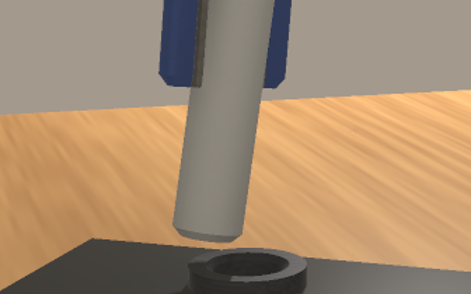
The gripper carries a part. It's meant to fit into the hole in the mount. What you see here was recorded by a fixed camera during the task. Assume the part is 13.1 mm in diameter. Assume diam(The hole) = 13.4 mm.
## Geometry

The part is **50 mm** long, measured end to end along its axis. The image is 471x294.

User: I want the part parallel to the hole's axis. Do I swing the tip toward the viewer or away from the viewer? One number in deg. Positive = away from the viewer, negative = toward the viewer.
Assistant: 8

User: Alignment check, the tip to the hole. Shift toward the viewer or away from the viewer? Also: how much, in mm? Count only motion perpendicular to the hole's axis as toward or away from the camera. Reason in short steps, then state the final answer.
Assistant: Tip at [206, 237], hole at [247, 264]
Gap along the axis ≈ 4.5 mm
Pushed straight in, it lands at [206, 261]
Its miss has a component of 3.6 px away from the viewer
Scale that way ≈ 1.52 px/mm
Offset = 3.6 / 1.52 = 2.4 mm
Answer: 2.4 mm toward

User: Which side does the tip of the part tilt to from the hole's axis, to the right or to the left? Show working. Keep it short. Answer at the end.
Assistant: Tip at [206, 237]
30 mm back along its center line: [227, 78]
If it were straight, that would be at [202, 78]
The difference has a component of 24.8 px to the right
At about 5.48 px/mm, that's 24.8 / 5.48 = 4.5 mm
Its tail end leans asin(4.5 / 30) = 9° that way, so its tip points to the left
Answer: Left

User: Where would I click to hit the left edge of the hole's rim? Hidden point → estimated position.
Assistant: [211, 264]

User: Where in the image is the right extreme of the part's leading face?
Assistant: [232, 241]

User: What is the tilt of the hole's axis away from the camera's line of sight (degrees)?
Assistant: 73

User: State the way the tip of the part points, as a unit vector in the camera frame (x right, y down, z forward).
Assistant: [-0.14, 0.98, 0.12]

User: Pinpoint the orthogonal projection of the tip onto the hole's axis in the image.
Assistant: [247, 240]
